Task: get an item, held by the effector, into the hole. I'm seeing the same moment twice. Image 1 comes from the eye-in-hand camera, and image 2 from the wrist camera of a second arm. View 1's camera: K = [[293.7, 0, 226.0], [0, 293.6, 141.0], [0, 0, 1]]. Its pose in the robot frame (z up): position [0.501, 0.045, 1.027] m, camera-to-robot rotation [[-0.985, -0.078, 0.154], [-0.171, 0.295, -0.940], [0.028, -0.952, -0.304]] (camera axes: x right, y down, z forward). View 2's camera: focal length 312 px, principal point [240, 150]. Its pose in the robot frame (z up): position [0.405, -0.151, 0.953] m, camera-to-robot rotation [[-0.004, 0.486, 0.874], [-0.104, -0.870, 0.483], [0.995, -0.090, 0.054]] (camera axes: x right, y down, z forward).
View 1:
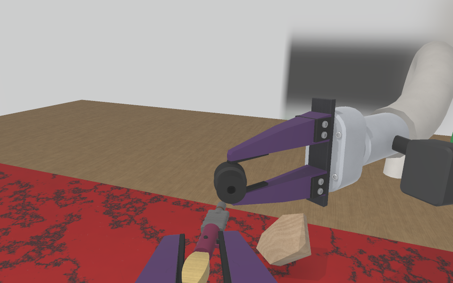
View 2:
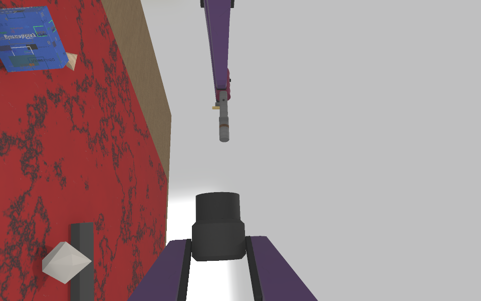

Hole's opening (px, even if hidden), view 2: [217, 195]
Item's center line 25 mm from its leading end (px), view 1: [211, 232]
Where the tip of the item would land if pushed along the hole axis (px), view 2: [226, 197]

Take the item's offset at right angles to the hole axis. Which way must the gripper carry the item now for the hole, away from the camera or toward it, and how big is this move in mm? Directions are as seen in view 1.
Away from the camera, 4.0 mm.

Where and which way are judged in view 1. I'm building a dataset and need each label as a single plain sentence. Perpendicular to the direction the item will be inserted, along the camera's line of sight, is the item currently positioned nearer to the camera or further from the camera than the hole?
It is positioned nearer to the camera.
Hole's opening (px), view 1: [231, 190]
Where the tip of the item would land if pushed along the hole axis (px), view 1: [221, 184]
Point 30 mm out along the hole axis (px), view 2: [215, 125]
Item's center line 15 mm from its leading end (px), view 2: [223, 111]

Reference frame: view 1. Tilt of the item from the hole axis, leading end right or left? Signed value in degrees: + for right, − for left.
11

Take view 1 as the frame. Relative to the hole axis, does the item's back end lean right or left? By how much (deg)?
Left, 11°

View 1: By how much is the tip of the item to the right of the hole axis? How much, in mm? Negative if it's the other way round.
-5.6

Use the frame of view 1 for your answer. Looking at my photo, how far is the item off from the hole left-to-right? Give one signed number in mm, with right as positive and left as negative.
-5.6 mm
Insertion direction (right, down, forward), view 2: [0.05, 0.95, -0.30]

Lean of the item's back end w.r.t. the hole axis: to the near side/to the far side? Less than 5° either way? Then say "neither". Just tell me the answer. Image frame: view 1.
neither
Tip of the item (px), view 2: [224, 139]
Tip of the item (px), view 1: [221, 205]
